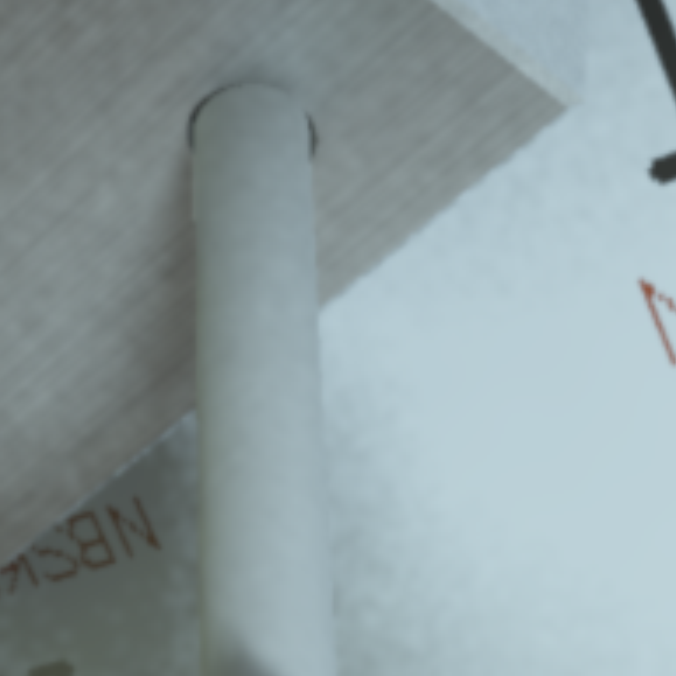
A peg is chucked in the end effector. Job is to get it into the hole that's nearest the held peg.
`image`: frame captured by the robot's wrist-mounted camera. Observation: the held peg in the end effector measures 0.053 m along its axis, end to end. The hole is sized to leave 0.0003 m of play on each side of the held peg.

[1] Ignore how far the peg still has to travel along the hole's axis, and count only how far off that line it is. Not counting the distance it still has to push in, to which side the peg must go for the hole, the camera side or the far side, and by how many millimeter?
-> To the far side, 0.6 mm.

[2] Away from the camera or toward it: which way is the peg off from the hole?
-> toward

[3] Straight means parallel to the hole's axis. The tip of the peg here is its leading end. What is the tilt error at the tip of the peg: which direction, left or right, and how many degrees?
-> Left, 6.4°

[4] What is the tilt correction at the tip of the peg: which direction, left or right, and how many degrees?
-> Right, 6.4°
